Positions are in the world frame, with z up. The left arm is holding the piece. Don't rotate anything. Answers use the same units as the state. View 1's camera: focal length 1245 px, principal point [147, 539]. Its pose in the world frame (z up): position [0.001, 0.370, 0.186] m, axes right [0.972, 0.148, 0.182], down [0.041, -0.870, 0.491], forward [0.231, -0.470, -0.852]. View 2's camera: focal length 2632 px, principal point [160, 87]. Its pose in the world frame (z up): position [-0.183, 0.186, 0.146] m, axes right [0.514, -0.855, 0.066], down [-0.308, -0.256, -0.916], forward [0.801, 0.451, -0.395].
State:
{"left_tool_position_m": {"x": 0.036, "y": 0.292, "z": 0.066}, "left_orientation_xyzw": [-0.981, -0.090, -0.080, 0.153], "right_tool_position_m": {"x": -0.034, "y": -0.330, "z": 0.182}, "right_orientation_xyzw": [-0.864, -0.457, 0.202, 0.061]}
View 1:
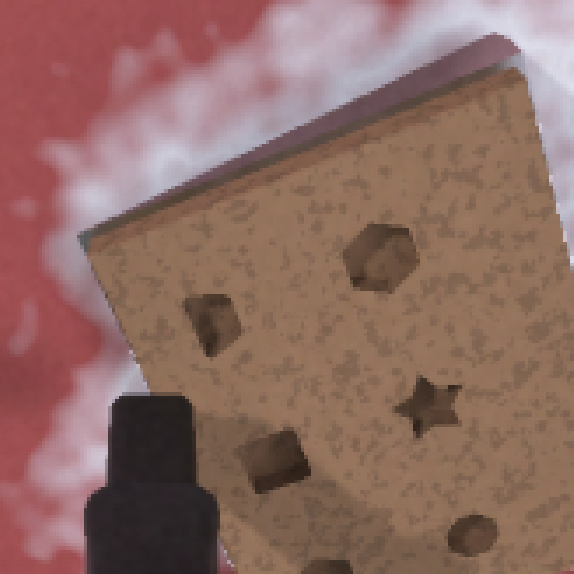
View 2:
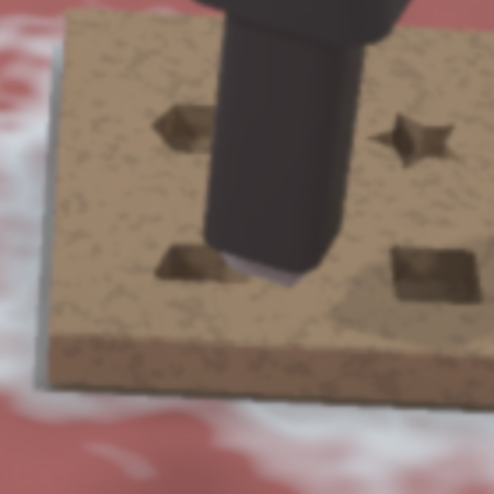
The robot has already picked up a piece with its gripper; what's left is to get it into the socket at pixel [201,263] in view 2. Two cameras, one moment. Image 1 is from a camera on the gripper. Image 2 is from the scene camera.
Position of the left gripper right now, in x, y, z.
{"x": 0.036, "y": 0.292, "z": 0.066}
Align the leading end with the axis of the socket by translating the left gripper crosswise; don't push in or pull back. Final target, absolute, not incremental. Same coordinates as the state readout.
{"x": 0.044, "y": 0.304, "z": 0.069}
